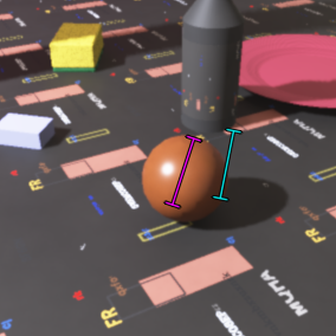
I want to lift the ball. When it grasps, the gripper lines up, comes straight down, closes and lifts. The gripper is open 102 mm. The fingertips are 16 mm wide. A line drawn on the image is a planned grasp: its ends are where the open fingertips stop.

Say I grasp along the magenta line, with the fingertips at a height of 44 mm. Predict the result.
It's held firmly, and lifts cleanly.
